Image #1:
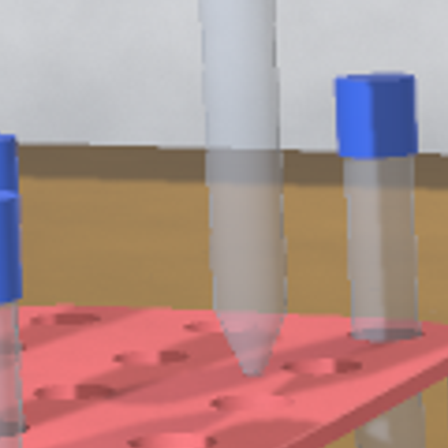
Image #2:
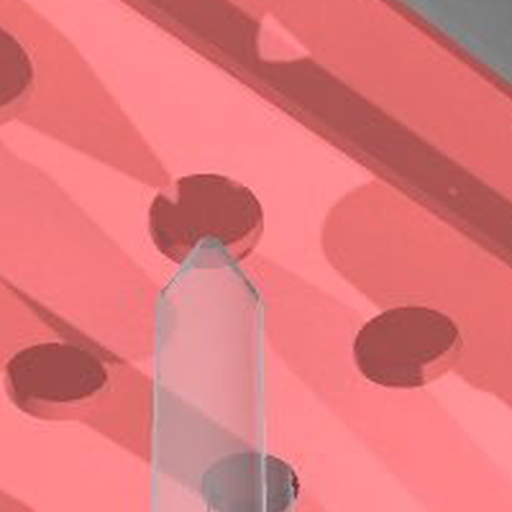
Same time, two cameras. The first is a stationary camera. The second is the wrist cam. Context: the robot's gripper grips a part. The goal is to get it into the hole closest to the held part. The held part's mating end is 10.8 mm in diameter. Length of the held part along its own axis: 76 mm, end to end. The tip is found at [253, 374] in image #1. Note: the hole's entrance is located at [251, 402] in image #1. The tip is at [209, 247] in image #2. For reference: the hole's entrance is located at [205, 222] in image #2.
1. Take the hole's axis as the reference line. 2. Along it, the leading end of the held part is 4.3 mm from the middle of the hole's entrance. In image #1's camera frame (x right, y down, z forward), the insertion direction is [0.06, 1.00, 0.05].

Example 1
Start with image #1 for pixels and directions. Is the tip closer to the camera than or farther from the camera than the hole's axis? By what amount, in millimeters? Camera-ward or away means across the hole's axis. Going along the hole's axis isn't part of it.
closer, 0.3 mm

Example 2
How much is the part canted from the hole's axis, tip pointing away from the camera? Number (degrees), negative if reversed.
0

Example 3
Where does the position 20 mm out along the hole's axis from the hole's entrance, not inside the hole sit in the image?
[245, 268]

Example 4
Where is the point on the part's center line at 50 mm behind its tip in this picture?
[238, 36]

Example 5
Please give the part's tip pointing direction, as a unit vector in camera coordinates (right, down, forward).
[0.05, 1.00, 0.05]

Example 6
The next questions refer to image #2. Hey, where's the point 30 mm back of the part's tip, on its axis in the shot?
[208, 457]

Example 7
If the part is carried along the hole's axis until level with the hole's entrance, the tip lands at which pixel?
[209, 219]

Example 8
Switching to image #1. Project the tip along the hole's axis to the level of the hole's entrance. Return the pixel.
[254, 402]

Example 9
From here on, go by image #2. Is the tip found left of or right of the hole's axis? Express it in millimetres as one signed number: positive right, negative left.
0.4
